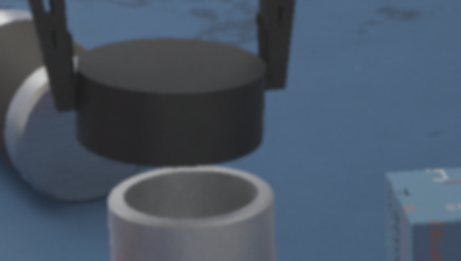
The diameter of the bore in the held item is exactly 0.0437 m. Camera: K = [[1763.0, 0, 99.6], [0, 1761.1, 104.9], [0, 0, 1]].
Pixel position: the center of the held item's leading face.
[169, 136]
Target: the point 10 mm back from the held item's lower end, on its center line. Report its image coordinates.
[170, 98]
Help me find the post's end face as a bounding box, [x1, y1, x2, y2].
[111, 166, 269, 223]
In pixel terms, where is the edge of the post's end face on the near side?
[192, 223]
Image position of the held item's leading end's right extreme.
[263, 137]
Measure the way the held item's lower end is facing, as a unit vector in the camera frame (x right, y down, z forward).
[-0.01, 0.95, 0.32]
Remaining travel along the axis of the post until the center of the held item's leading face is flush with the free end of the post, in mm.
16.9 mm
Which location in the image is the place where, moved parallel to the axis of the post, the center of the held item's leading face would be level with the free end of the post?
[172, 198]
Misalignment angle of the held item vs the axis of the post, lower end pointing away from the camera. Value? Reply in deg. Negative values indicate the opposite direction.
0
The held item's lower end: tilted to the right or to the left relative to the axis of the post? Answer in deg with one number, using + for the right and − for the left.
-4
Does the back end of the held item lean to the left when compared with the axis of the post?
No
